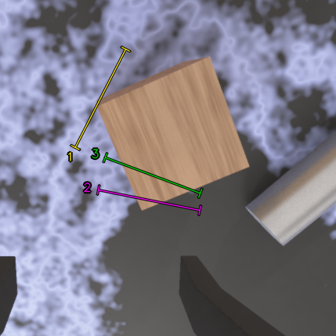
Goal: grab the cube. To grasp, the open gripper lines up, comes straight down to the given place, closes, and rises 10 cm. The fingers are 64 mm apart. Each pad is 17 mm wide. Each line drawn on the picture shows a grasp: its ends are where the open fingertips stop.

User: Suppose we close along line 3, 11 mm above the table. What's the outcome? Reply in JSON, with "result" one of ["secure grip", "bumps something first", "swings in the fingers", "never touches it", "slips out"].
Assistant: {"result": "slips out"}
